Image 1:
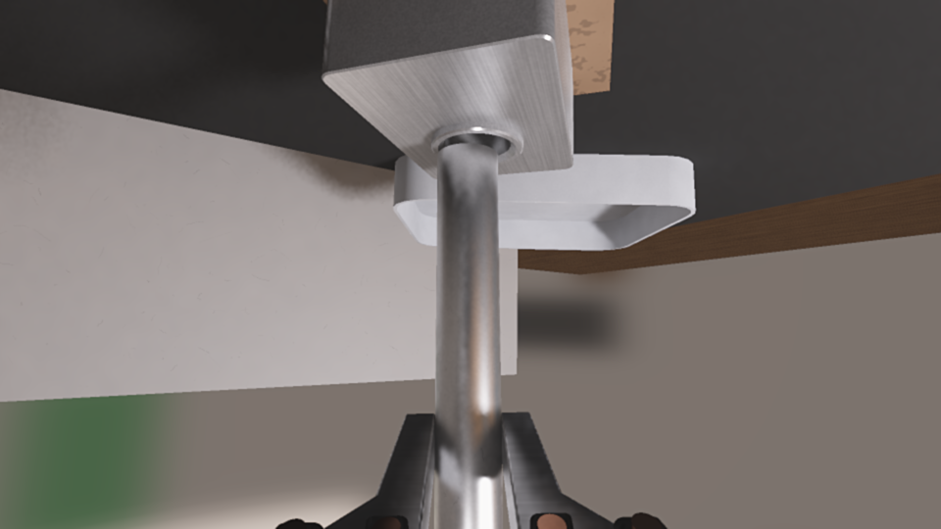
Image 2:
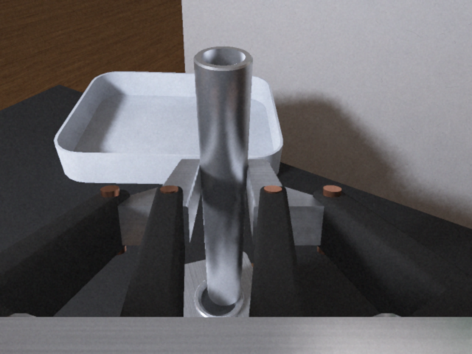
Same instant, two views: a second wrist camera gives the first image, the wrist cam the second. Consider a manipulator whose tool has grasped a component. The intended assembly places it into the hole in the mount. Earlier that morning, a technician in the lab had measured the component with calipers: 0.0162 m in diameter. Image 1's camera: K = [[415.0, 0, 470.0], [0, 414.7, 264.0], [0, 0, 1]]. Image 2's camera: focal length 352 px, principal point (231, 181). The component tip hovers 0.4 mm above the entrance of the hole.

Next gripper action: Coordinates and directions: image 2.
Shift the component 2 mm left and 3 mm to the near side. Then slide it straight in.
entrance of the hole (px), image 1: (477, 150)
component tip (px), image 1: (467, 156)
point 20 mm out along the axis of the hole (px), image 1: (475, 225)
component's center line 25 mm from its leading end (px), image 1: (467, 247)
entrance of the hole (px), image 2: (219, 296)
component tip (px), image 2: (224, 290)
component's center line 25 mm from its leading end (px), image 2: (224, 259)
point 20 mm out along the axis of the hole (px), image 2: (219, 271)
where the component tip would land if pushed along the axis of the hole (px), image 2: (224, 290)
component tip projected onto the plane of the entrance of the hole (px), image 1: (467, 155)
